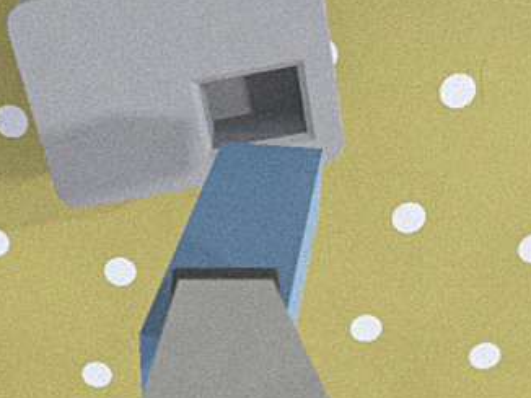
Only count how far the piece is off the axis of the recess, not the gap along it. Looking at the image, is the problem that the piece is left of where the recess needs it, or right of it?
It's right of it.

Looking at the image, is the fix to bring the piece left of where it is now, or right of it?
The fix is to bring it left.

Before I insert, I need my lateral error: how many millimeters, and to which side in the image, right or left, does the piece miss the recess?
3.9 mm, right

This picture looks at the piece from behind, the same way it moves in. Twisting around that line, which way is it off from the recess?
Clockwise.

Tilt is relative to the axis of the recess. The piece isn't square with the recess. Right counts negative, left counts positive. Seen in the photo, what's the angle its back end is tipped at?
8°

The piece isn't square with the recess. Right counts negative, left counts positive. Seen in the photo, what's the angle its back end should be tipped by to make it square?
-8°

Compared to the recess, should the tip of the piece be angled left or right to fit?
Left.
